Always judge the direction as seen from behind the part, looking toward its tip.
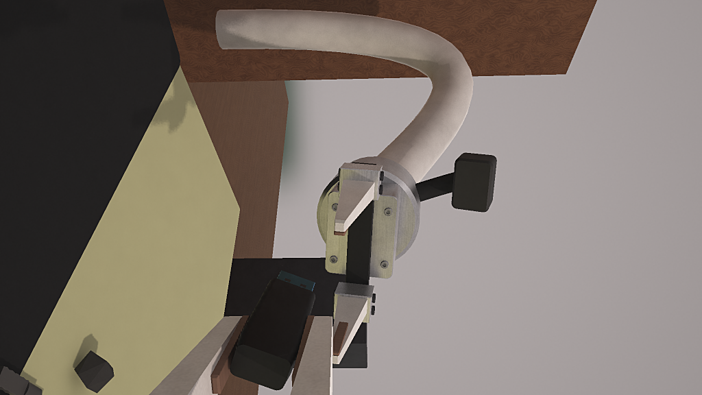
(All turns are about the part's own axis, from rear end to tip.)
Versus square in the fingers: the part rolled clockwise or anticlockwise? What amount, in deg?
Clockwise, 21.1 degrees
